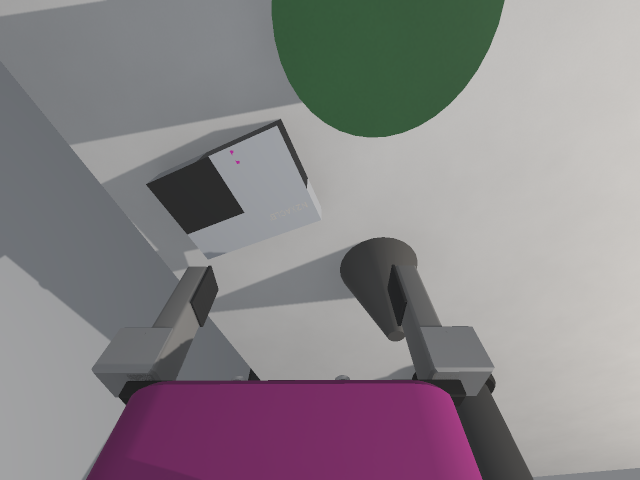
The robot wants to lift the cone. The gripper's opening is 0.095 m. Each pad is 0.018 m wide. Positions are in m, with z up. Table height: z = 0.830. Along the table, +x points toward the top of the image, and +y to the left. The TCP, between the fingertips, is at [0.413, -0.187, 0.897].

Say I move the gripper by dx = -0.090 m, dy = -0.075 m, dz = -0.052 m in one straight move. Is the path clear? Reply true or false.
true

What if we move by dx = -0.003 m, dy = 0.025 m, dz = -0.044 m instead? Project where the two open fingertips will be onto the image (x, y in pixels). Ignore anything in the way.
[199, 236] and [338, 235]

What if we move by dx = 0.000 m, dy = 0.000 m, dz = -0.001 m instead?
[216, 276] and [388, 275]
